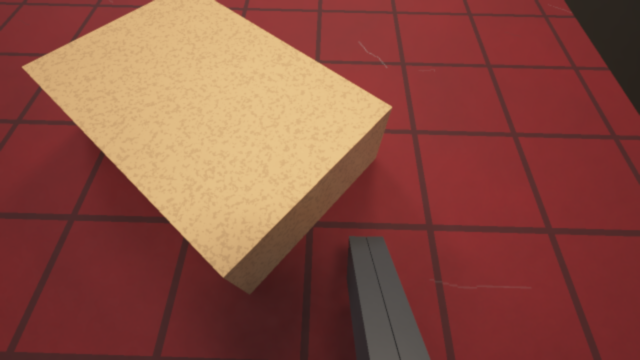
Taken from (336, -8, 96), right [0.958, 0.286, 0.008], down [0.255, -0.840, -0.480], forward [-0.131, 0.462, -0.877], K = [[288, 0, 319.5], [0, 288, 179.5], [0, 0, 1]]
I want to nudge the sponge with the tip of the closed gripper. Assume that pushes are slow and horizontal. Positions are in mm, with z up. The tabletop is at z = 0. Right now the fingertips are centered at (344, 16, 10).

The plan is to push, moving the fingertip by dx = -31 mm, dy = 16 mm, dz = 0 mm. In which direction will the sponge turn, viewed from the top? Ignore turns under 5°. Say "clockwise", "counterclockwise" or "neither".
neither
